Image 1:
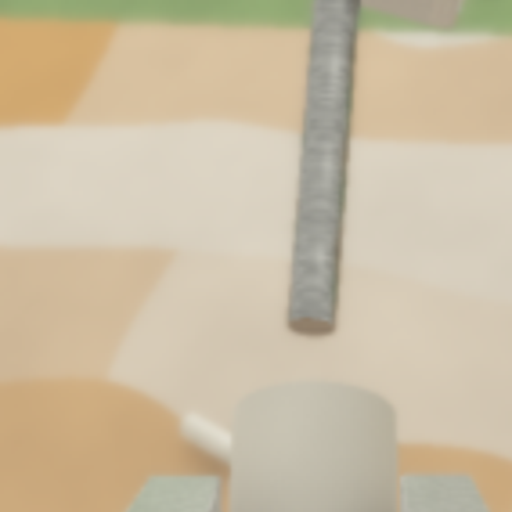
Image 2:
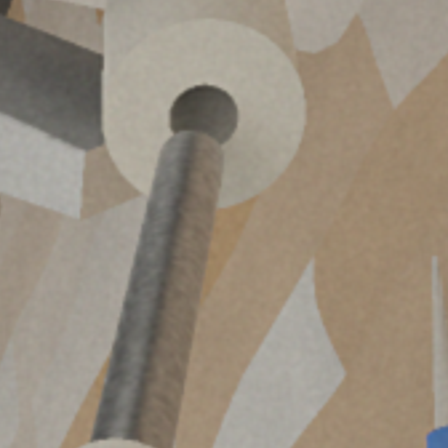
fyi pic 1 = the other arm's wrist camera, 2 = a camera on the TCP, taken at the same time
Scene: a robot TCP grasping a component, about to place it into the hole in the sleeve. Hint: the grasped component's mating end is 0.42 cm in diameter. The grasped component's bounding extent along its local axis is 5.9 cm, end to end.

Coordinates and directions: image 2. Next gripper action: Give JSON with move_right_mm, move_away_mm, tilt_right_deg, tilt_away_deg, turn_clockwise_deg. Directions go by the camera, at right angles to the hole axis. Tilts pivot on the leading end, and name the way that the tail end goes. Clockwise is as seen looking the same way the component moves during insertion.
{"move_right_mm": 1.0, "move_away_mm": 0.5, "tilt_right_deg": 8, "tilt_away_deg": -3, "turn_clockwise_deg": 0}
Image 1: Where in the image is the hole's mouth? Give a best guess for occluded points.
[314, 417]
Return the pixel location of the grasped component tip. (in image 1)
[311, 327]
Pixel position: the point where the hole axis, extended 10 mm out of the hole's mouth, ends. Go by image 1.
[315, 308]
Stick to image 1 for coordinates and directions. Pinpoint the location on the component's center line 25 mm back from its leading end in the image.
[332, 57]
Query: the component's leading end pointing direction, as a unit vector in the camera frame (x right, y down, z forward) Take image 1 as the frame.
[-0.06, 0.96, -0.27]
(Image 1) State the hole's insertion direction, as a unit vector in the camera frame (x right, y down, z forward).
[0.01, 0.92, -0.39]
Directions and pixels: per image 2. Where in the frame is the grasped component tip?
[191, 161]
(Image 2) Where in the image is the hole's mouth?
[203, 117]
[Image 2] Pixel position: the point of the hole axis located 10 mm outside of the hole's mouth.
[209, 183]
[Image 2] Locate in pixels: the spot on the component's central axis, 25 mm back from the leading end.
[143, 386]
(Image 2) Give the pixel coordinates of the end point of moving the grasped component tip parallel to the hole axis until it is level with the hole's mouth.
[187, 112]
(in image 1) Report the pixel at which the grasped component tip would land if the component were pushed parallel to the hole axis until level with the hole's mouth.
[310, 412]
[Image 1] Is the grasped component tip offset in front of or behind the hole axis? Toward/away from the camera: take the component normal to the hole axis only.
In front
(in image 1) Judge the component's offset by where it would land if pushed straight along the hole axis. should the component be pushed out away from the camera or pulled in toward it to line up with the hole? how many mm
pushed out away from the camera, 1.1 mm
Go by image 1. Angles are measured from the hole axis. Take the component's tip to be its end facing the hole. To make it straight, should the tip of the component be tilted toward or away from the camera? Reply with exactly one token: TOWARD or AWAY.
TOWARD
